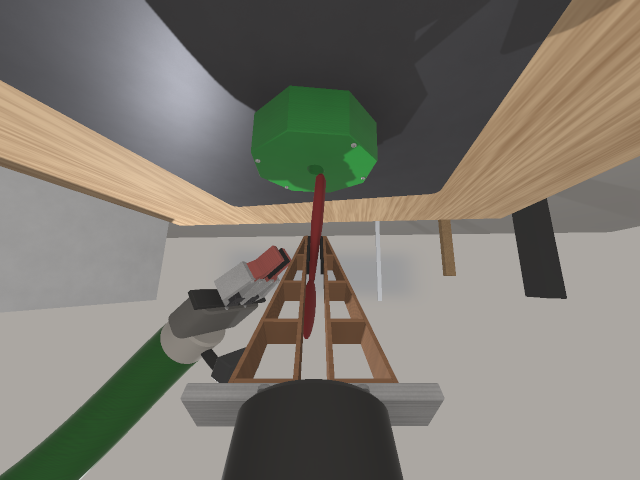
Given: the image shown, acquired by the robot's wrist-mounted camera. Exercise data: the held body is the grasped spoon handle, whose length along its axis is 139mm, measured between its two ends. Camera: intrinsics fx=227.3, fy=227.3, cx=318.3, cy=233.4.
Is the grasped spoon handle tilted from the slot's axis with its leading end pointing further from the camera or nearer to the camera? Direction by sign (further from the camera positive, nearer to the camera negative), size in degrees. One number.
11
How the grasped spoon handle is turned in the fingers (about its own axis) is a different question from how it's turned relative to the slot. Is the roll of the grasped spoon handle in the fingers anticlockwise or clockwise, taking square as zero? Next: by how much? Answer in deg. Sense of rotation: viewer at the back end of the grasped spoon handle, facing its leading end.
Hard to tell from this view: somewhere between 6° clockwise and 27° anticlockwise. I'd look again from closer, or from another side.
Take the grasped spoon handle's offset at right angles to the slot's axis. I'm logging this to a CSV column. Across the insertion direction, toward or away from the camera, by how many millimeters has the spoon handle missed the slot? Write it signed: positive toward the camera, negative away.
15.5
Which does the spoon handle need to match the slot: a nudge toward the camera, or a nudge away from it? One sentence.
It needs a nudge away from the camera.
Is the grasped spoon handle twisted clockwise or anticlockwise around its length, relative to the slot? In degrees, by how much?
Can't tell exactly from this view: probably between 26° clockwise and 7° anticlockwise. A closer look or another angle would help.
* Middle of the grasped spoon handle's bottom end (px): (321, 176)
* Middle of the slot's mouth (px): (315, 170)
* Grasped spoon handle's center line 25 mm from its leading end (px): (319, 198)
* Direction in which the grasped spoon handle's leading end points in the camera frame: [0.08, -0.91, 0.40]
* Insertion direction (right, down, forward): [0.02, -0.98, 0.21]
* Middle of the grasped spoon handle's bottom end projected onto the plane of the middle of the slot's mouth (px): (321, 162)
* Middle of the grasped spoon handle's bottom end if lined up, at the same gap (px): (315, 183)
